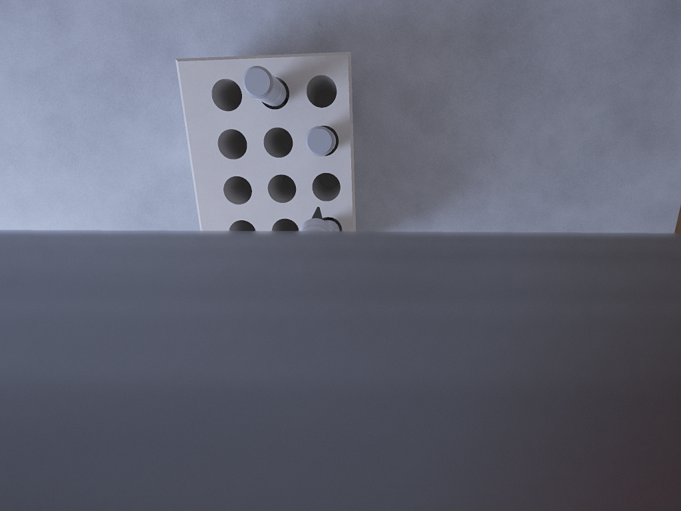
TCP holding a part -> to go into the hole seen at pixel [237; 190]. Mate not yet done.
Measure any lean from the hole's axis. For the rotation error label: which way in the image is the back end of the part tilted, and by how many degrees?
Right, 2°

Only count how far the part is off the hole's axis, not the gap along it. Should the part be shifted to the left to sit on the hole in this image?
Yes

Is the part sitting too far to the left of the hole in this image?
No

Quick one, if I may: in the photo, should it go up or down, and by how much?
Up, 6.7 mm

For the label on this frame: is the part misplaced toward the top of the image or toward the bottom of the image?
Bottom

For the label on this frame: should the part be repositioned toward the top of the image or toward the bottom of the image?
Top
